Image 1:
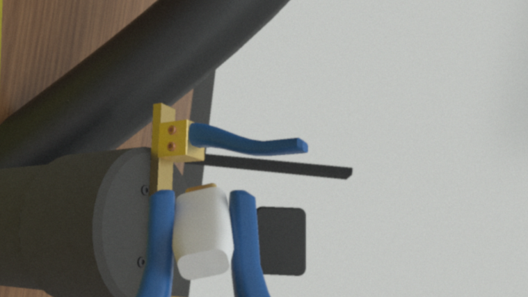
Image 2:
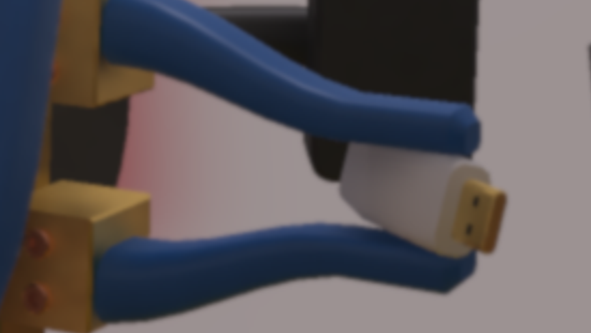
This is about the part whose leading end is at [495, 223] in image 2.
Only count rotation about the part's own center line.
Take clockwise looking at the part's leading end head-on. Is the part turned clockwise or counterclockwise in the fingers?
clockwise
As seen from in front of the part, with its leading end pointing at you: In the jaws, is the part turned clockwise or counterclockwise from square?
clockwise
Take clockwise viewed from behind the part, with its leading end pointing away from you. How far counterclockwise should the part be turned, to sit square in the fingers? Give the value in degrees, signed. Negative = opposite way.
-15
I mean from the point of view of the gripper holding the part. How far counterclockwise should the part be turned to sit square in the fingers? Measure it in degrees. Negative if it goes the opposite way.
-15
